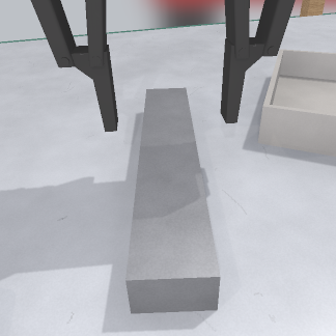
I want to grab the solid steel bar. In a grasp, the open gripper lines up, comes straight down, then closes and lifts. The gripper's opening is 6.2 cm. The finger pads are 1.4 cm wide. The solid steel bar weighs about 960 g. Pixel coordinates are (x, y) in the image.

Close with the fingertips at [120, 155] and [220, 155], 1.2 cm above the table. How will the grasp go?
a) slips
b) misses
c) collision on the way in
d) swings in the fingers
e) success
e
